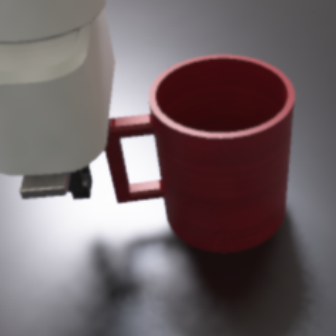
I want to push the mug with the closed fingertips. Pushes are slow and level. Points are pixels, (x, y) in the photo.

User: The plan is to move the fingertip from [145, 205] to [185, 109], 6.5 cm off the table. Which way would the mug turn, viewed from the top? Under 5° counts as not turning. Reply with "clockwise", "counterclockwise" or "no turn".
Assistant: clockwise
